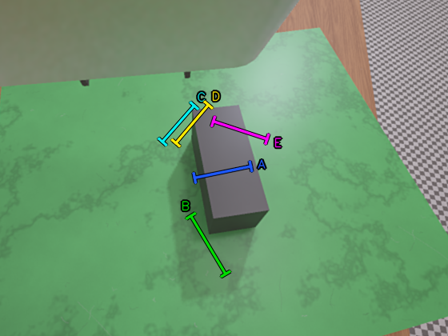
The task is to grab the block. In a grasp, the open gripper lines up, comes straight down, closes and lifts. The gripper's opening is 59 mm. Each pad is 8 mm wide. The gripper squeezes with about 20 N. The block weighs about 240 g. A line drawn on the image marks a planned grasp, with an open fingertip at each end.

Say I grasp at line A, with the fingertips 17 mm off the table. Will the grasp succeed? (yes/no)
yes
